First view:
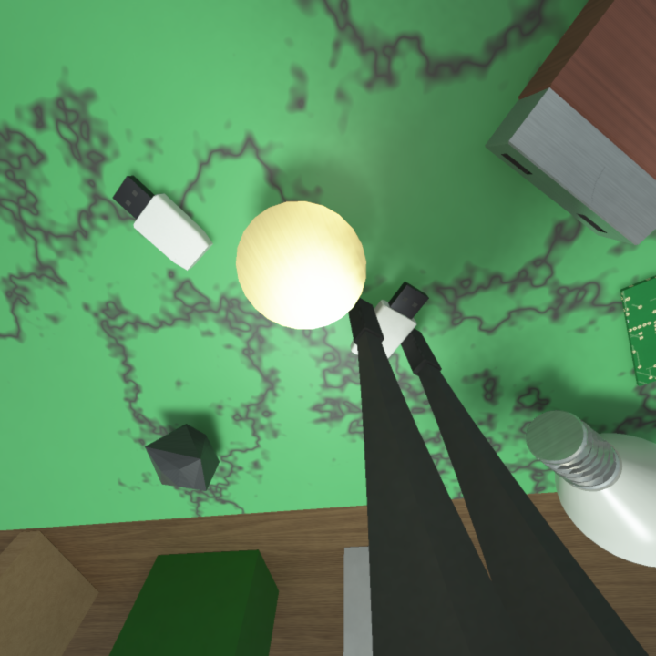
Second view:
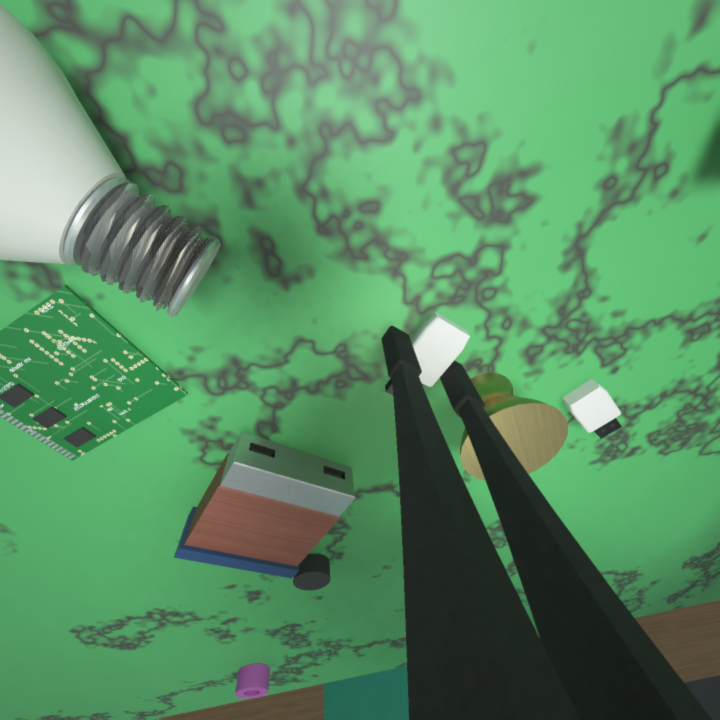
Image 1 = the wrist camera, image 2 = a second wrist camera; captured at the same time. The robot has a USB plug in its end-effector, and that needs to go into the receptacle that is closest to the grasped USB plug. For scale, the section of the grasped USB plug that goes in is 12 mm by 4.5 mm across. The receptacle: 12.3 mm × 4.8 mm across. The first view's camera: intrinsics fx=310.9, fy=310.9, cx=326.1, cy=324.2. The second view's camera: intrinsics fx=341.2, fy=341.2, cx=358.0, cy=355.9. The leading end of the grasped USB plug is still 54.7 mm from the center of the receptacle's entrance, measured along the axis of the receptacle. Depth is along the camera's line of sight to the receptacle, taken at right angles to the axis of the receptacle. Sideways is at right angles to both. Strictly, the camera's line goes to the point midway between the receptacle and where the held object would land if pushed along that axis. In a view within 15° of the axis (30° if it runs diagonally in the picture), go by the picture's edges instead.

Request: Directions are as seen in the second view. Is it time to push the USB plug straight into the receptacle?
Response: No. Turn the USB plug 5° counterclockwise, as seen from its tail end. Then push it straight in.
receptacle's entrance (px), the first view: (516, 164)
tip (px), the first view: (417, 289)
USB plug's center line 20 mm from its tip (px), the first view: (388, 325)
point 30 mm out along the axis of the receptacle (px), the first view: (457, 238)
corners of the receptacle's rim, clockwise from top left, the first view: (500, 154), (506, 153), (533, 174), (526, 174)
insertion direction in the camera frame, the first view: [0.52, -0.75, -0.41]
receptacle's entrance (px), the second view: (334, 472)
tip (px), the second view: (396, 394)
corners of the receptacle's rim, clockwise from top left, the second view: (323, 465), (344, 472), (345, 479), (323, 473)
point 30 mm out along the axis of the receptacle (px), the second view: (366, 432)
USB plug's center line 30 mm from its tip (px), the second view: (438, 341)
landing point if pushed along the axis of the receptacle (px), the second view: (334, 472)
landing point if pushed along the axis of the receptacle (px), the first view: (516, 164)
